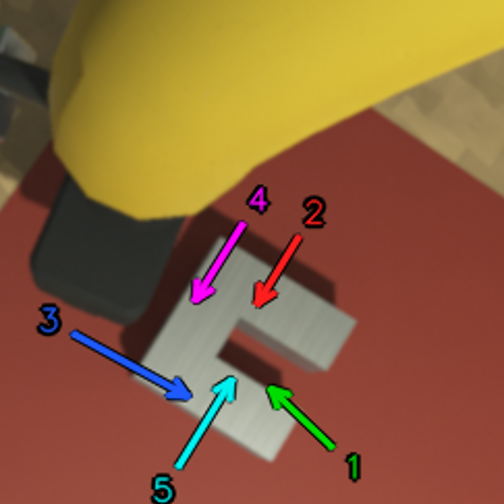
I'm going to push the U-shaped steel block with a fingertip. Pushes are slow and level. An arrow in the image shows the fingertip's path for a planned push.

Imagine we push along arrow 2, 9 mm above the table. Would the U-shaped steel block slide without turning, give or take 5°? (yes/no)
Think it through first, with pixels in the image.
The push goes from [298, 237] to [257, 303].
In the image, it goes mostly down.
The center of mass is at [233, 346].
The push's line passes through the center of mass.
Pushing down, through the center of mass, slides it with almost no turn.
Answer: yes
